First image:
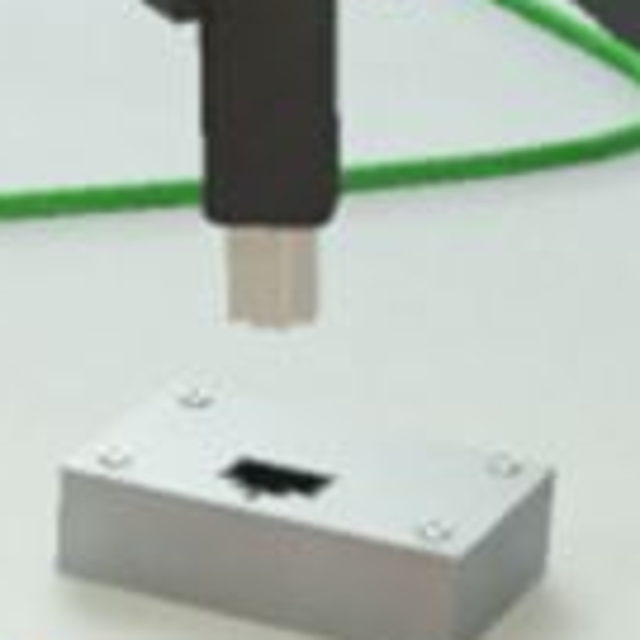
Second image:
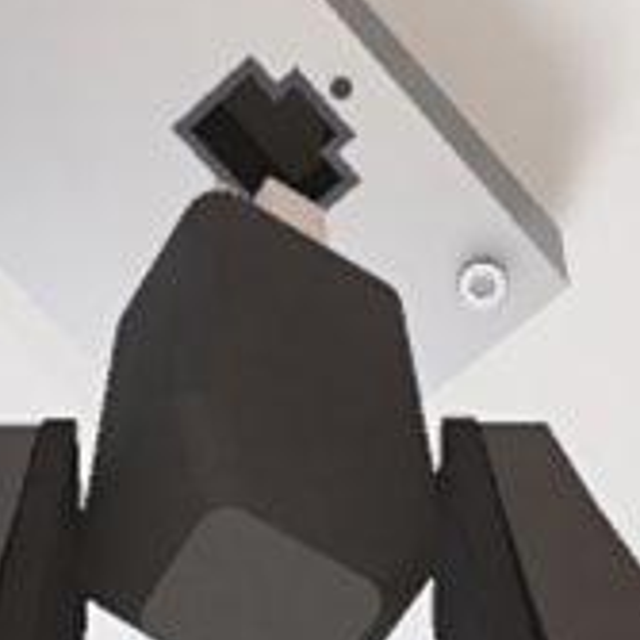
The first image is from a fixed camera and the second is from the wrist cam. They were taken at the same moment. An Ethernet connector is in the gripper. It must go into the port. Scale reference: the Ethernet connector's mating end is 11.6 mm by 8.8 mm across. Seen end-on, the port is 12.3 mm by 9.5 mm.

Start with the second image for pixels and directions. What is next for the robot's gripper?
Swing the Ethernet connector's tail end 5° to the left, pivoting on its tip. Roll it 16° clockwise, as seen from its tail end. Shift the Ethernet connector 1.6 mm to the left and 0.9 mm toward the viewer. Then slide it straight in.
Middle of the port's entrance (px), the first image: [276, 477]
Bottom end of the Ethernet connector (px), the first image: [274, 315]
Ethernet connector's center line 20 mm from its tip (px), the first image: [271, 175]
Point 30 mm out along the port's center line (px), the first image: [290, 268]
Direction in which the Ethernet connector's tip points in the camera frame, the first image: [0.07, 0.94, 0.33]
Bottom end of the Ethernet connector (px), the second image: [258, 253]
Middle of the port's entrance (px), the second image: [266, 154]
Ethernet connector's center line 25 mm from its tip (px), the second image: [259, 375]
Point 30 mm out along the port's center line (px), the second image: [233, 266]
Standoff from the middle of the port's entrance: 23.0 mm
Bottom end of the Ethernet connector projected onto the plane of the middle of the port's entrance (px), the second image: [281, 169]
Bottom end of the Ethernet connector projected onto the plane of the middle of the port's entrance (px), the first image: [264, 474]
